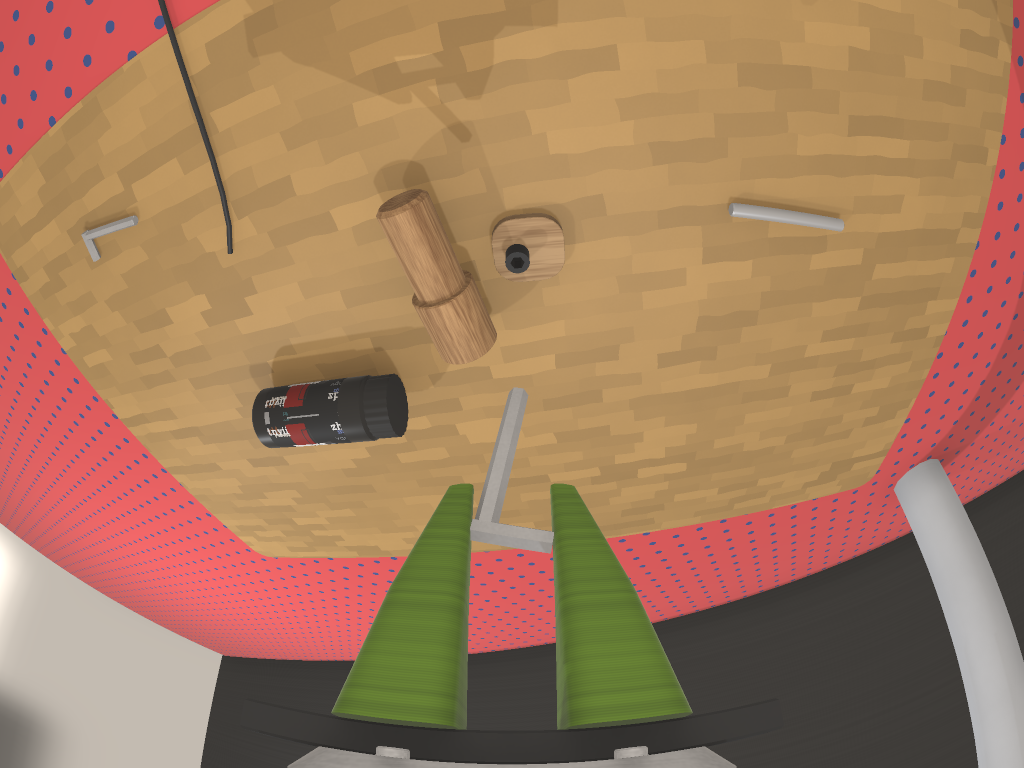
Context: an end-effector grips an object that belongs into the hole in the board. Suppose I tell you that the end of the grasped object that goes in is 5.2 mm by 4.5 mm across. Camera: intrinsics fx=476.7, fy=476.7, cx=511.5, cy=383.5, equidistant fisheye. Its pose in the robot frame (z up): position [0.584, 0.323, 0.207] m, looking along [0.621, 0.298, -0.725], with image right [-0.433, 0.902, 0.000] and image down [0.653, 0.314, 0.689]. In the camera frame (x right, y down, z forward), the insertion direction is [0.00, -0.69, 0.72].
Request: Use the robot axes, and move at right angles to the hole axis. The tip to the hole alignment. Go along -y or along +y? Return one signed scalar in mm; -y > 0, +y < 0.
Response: -2

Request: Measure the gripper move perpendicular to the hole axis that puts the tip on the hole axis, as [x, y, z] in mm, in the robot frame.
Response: [3.2, 1.9, 0.0]

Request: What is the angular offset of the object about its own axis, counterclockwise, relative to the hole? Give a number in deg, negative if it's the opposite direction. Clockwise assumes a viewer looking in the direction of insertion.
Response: -5.9

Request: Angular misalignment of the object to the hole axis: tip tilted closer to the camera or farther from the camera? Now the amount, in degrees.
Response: 0.5 deg closer

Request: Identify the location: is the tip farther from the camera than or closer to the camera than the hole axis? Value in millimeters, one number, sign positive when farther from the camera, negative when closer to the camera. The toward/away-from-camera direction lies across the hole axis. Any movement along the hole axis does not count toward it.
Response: -4

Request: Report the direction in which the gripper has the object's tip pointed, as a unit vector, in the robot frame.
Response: [-0.09, 0.16, -0.98]

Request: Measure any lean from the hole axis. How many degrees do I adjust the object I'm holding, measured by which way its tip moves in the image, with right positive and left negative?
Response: -10.7°

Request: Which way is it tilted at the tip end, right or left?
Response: right

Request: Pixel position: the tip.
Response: (518, 393)

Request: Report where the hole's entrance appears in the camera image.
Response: (517, 262)

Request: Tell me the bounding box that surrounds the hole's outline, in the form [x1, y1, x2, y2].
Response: [510, 257, 524, 268]

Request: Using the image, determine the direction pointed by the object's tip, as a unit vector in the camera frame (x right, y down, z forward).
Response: [0.18, -0.69, 0.70]

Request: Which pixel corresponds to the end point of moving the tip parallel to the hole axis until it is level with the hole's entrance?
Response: (516, 254)

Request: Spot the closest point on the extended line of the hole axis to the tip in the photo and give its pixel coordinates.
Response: (520, 402)
